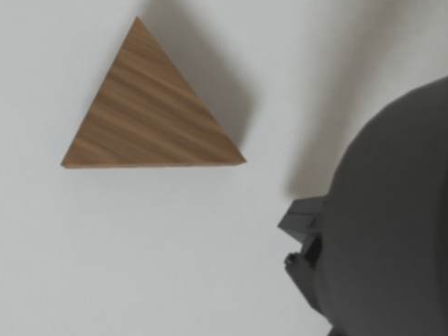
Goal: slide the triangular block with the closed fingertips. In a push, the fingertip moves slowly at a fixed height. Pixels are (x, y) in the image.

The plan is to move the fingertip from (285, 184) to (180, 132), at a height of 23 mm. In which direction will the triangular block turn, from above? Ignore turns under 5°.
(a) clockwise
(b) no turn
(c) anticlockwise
b
